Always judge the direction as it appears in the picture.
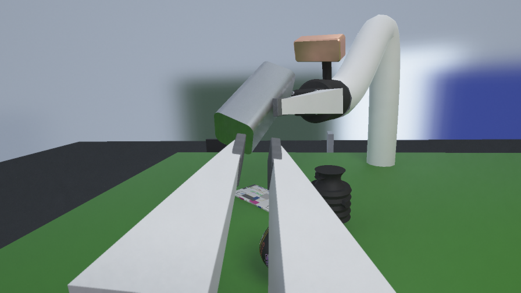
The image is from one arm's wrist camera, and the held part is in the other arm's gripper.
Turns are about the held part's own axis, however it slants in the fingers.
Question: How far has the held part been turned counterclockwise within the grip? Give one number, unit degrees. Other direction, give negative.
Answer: -28.9

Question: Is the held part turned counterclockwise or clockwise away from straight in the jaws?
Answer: clockwise

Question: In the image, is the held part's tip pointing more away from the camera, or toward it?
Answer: toward
